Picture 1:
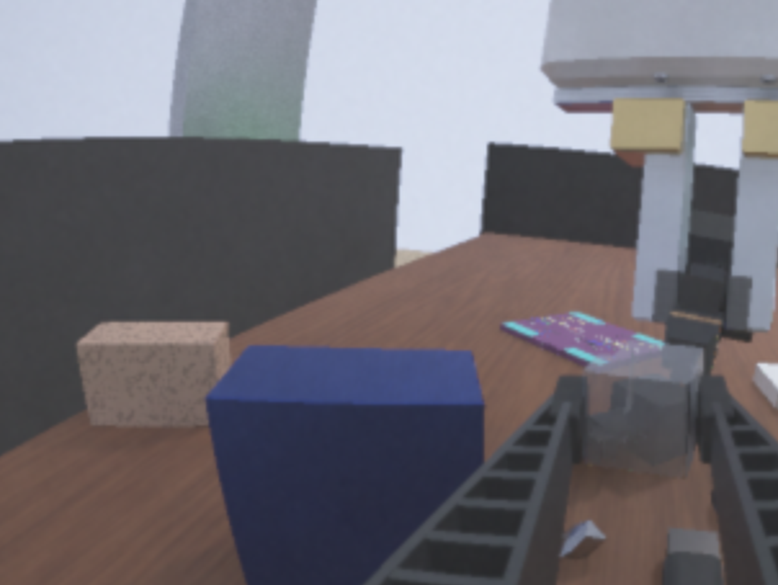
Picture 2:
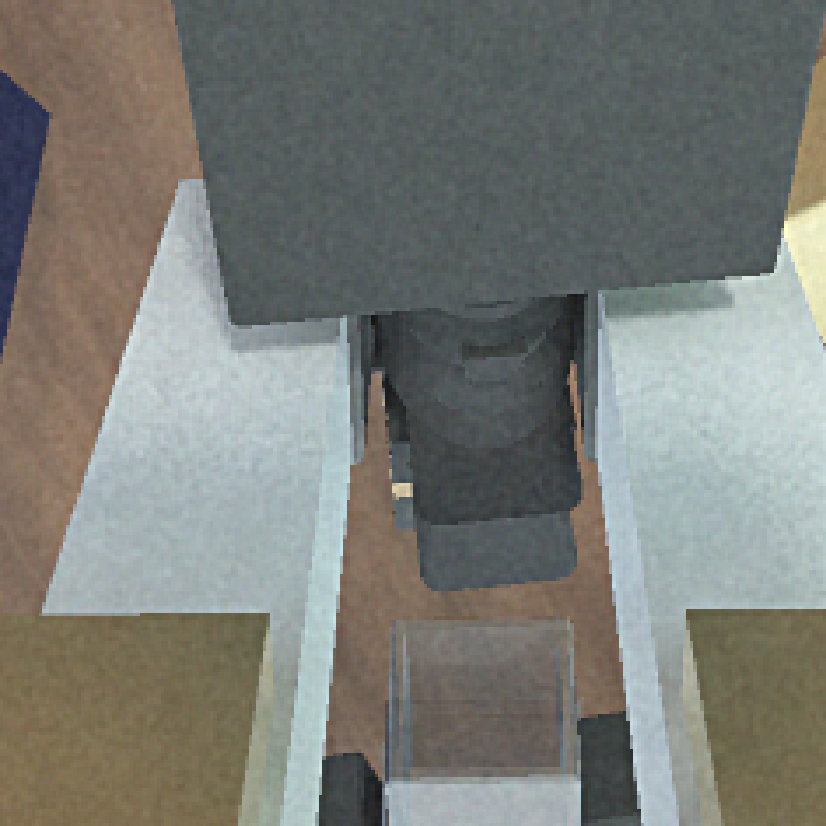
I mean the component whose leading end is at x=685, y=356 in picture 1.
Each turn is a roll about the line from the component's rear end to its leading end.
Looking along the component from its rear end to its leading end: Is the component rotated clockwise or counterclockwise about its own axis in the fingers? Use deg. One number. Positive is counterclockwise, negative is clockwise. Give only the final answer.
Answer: 6
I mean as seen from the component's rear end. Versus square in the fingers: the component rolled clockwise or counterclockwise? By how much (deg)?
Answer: 6° counterclockwise
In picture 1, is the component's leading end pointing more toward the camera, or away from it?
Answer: toward
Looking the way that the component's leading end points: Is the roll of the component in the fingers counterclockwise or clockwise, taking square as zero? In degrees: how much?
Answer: 6° counterclockwise
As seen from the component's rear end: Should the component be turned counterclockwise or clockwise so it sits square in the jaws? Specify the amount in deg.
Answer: 6° clockwise
